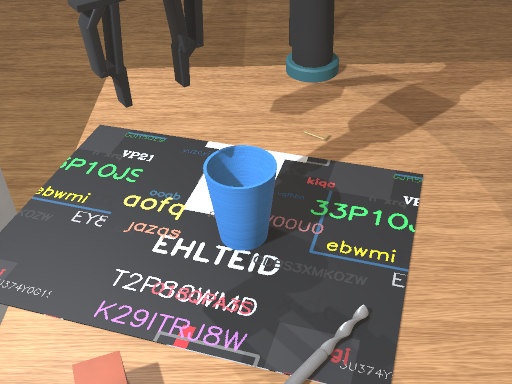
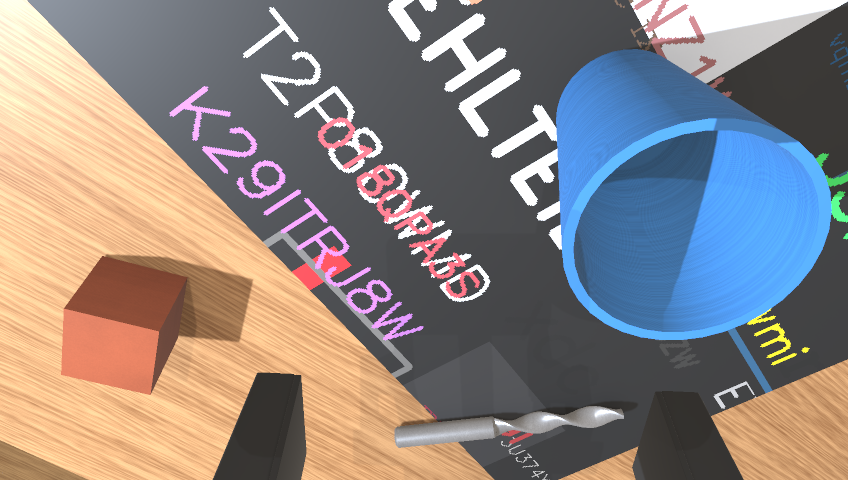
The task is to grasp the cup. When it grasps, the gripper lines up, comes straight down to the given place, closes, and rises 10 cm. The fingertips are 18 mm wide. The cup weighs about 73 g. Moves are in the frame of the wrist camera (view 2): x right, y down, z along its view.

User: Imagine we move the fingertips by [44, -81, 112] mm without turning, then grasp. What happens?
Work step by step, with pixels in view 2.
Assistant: Open fingertips: [502, 72] and [671, 81]
Their height above the table: 64 mm
Way in: a finger hits the cup at [707, 122].
Answer: A finger hits the cup on the way in.

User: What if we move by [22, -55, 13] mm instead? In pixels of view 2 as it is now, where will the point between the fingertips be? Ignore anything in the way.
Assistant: [595, 92]

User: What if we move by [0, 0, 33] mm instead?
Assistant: [462, 380]
